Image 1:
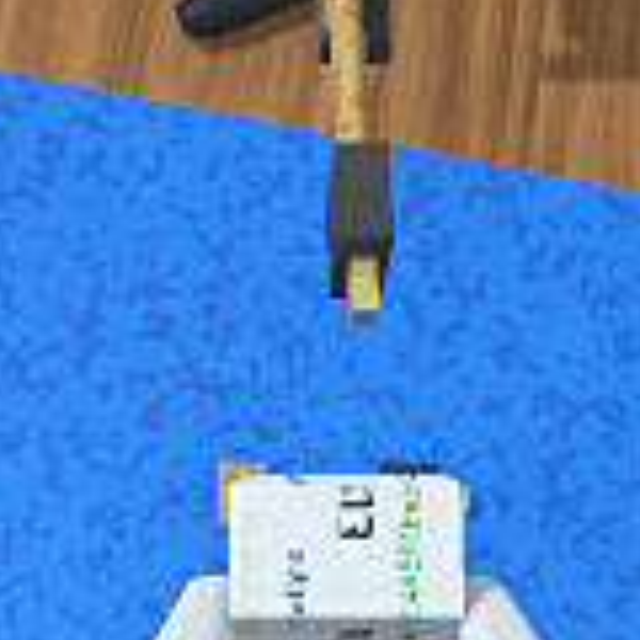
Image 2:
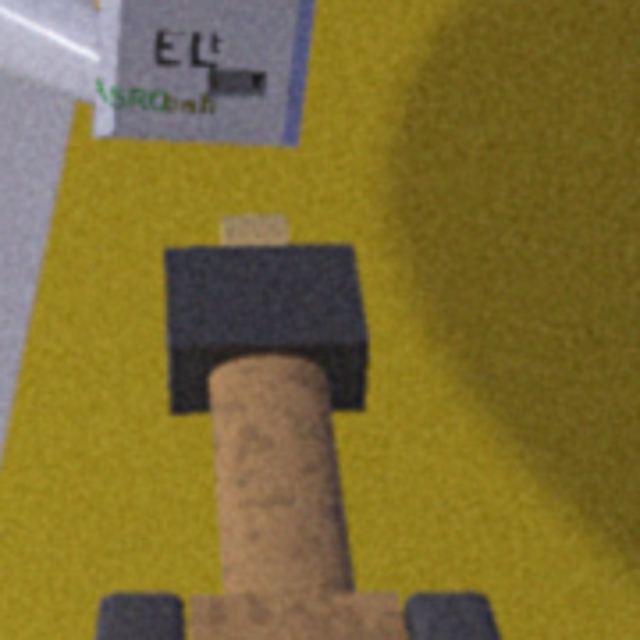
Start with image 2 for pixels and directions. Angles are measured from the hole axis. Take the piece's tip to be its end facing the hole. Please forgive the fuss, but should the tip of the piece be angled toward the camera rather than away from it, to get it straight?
Yes
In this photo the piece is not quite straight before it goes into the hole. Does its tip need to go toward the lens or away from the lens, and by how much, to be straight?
Toward the lens, 2°
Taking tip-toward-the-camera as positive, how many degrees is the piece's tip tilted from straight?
-2 degrees
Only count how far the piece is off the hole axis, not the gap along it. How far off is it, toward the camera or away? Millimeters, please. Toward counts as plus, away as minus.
+1.4 mm
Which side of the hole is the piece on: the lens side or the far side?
the lens side
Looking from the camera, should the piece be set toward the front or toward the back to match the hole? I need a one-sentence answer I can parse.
It should be set toward the back.
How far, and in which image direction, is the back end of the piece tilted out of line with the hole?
2° to the right
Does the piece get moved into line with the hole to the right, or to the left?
left
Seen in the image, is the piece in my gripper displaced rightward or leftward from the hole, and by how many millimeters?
Rightward, 0.7 mm
